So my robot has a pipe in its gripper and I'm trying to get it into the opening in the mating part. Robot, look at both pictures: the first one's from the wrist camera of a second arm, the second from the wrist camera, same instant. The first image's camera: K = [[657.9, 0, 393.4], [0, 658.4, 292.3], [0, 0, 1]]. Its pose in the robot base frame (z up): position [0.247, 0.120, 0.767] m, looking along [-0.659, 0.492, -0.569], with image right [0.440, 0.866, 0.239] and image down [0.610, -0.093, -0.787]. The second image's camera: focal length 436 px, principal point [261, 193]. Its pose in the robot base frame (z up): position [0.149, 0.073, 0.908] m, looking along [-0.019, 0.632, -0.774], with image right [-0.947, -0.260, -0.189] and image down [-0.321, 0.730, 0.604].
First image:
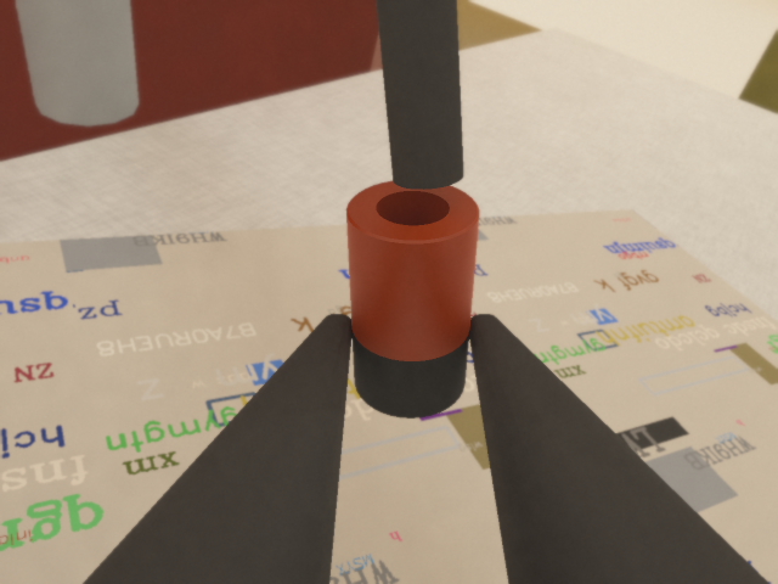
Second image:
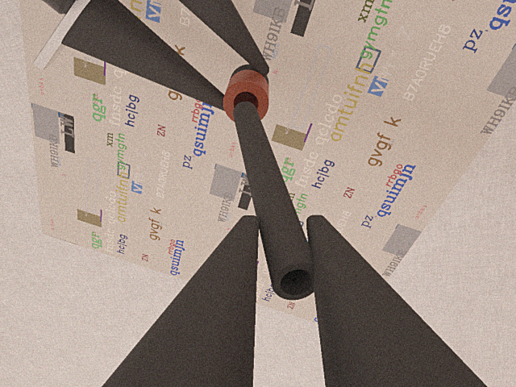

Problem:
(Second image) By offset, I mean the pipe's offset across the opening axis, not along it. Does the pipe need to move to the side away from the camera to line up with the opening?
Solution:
No
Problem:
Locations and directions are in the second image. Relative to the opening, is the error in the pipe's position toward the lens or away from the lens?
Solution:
Away from the lens
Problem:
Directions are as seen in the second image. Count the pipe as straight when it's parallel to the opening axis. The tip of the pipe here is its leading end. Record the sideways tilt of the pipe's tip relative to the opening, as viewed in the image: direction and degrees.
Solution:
Left, 9°
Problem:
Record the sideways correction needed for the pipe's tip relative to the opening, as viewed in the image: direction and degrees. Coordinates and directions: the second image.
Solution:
Right, 9°
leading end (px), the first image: [428, 177]
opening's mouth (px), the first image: [412, 207]
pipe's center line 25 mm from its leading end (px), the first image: [417, 16]
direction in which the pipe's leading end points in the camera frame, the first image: [0.09, 0.88, 0.47]
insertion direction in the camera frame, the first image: [0.00, 0.82, 0.58]
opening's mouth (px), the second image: [245, 103]
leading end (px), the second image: [245, 113]
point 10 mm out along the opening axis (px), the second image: [244, 110]
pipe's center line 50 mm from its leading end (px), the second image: [257, 154]
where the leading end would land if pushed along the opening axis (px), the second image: [245, 110]
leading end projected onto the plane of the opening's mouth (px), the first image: [427, 201]
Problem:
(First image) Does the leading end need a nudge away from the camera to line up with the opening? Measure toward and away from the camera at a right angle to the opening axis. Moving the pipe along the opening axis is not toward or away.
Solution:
no
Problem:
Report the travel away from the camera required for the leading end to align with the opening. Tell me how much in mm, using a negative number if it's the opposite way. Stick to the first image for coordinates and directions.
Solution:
-2.3
